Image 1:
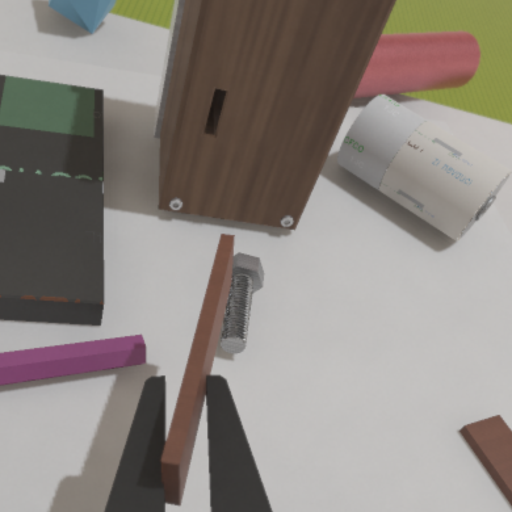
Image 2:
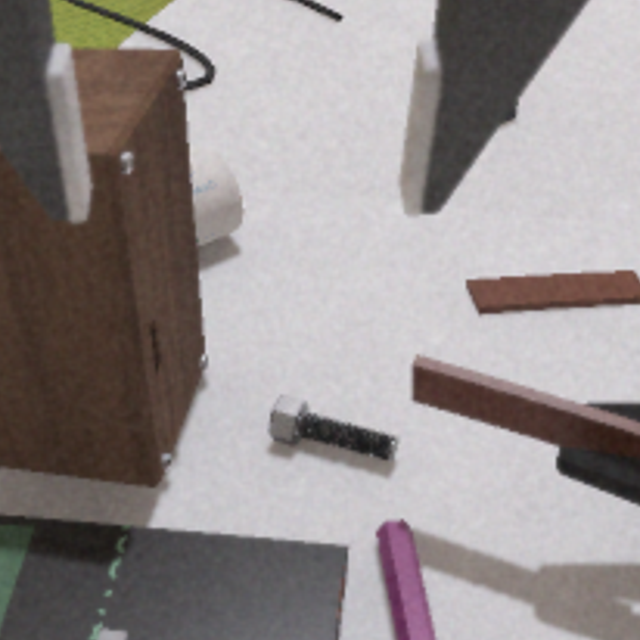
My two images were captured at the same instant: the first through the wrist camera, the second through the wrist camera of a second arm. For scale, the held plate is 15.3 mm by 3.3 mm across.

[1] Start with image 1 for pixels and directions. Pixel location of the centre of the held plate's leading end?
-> [226, 258]
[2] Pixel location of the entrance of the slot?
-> [215, 113]
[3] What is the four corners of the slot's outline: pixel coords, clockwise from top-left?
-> [215, 89], [226, 91], [215, 136], [203, 134]
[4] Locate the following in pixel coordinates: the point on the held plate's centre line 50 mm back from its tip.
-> [186, 423]
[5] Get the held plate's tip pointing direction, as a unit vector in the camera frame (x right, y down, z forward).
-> [0.19, -0.73, 0.66]
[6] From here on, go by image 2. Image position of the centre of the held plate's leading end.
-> [414, 378]
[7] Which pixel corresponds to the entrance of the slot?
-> [156, 346]
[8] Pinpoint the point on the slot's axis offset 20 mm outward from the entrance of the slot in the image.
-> [232, 354]
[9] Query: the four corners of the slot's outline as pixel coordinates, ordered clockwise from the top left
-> [155, 317], [161, 364], [157, 373], [151, 327]
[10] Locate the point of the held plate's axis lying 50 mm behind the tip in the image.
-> [610, 438]
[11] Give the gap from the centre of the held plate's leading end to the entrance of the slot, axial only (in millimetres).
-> 65.6 mm
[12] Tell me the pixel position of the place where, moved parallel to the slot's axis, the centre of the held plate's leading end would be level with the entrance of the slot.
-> [156, 345]
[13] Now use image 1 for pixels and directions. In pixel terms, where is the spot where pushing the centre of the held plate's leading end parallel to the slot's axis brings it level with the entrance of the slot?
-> [215, 113]
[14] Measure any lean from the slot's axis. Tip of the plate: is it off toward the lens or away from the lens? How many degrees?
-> Away from the lens, 5°
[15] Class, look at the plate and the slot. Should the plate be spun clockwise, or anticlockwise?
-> clockwise
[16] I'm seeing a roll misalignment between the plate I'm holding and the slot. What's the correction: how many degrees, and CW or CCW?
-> 12° CW
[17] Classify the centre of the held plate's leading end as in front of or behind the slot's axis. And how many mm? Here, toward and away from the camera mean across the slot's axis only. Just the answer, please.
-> in front, 0.1 mm
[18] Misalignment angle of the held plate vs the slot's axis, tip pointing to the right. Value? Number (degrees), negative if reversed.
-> 12
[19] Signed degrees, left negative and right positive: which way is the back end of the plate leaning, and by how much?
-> -12°
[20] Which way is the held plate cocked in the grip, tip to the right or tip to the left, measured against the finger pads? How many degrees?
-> right, 12°
